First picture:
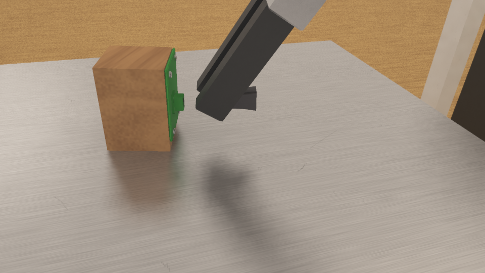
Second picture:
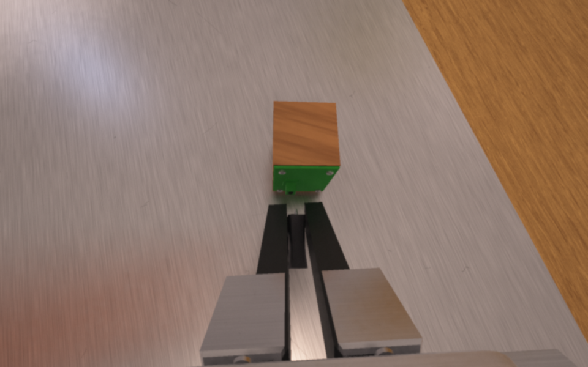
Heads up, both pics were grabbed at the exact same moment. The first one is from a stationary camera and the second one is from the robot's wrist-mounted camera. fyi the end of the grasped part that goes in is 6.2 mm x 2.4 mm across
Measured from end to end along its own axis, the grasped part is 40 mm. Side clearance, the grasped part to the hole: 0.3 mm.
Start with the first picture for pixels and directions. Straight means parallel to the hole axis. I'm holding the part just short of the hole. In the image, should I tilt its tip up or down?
Up
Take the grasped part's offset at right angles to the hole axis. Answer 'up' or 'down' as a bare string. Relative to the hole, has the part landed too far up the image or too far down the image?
up
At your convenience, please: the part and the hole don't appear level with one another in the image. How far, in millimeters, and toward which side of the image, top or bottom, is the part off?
Toward the top, 2.7 mm
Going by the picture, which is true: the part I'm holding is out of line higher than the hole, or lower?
higher
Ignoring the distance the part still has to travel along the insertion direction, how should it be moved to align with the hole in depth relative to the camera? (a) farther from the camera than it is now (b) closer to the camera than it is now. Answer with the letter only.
b
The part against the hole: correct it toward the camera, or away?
toward the camera
